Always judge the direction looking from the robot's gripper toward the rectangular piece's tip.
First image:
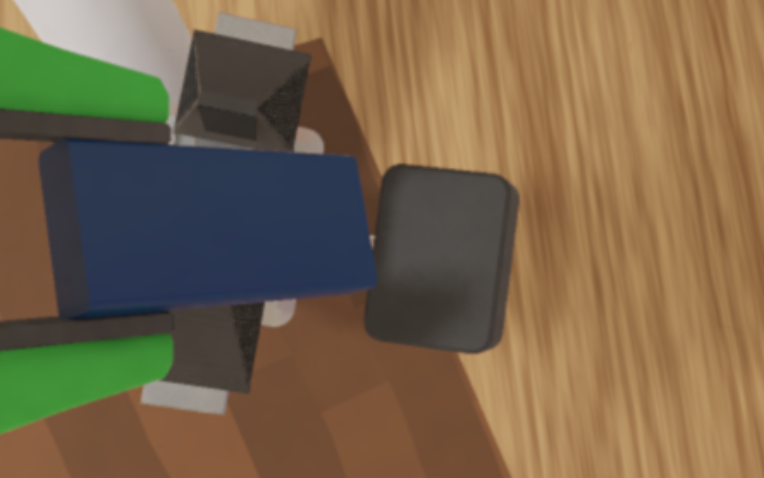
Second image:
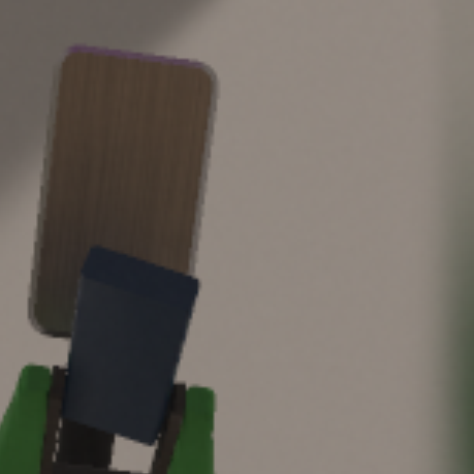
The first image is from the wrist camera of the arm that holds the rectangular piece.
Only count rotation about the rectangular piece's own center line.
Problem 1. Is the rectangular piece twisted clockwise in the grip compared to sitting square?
No

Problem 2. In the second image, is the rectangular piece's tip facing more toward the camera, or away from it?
Toward
